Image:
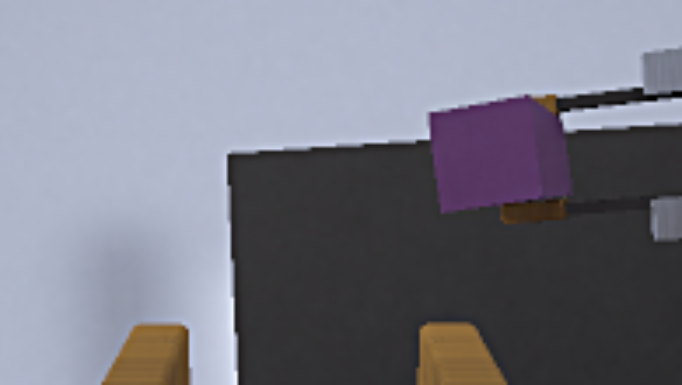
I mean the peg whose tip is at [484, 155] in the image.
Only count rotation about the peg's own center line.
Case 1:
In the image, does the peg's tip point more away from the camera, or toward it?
toward

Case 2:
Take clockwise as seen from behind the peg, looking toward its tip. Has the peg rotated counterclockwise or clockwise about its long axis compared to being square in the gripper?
clockwise
